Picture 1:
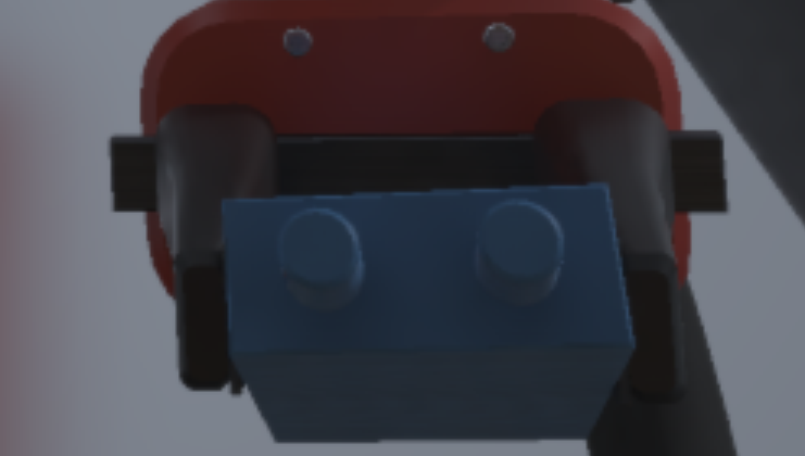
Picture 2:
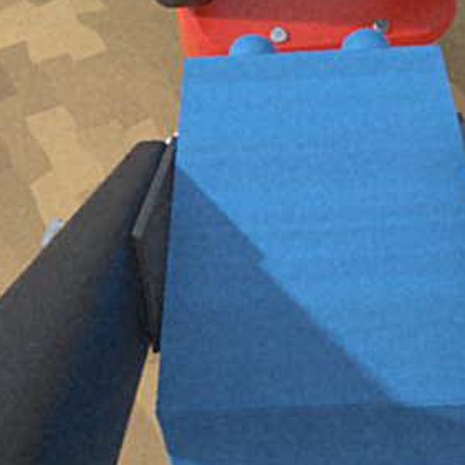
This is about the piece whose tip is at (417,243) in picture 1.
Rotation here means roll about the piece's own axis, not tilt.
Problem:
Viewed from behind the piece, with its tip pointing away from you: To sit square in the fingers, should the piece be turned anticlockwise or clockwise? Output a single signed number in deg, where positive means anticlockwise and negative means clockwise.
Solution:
+2

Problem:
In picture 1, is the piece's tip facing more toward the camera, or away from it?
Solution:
Toward

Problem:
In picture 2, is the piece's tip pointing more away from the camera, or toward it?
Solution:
Away

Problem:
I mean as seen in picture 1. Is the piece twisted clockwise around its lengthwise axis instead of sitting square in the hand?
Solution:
No
